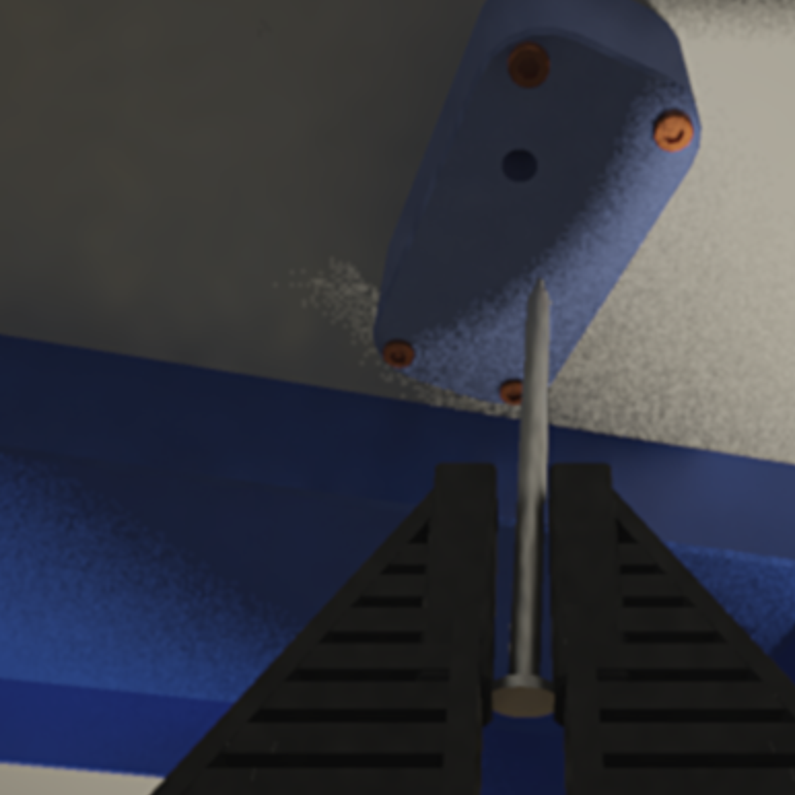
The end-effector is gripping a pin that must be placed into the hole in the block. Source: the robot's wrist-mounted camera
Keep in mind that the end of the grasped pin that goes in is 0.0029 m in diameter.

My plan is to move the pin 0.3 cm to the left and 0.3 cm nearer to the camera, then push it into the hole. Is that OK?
No. Tilt the pin's rear end 3 deg nearer to the camera, pivoting on its tip. Then make that move, and slide it straight in.
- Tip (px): (539, 277)
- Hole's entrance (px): (519, 166)
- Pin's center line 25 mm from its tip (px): (533, 431)
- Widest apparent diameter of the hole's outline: 37 px
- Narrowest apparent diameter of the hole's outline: 33 px
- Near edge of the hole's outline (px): (519, 149)
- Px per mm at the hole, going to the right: 7.3
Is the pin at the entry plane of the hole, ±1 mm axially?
No
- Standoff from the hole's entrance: 2.1 cm
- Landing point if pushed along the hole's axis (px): (538, 187)
